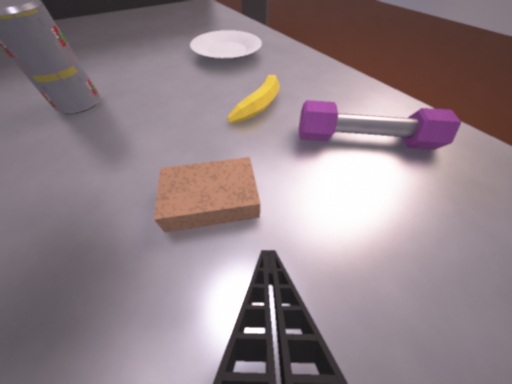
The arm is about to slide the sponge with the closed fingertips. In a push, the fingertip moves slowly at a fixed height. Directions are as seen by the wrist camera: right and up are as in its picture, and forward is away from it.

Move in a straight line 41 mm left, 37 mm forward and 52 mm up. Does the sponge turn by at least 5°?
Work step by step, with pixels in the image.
The push goes from (268, 255) to (224, 191).
In the image, it goes mostly up.
The center of mass is at (209, 192). Projected to the push's height, it's at (208, 188).
The push's line passes right of the center of mass.
Pushing up, right of the center of mass, turns it counterclockwise.
Answer: Yes.

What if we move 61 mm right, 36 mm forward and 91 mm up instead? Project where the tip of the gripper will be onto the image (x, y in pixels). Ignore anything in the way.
(327, 151)

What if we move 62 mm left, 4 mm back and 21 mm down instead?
(190, 283)

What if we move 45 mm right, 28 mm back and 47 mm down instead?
(337, 337)
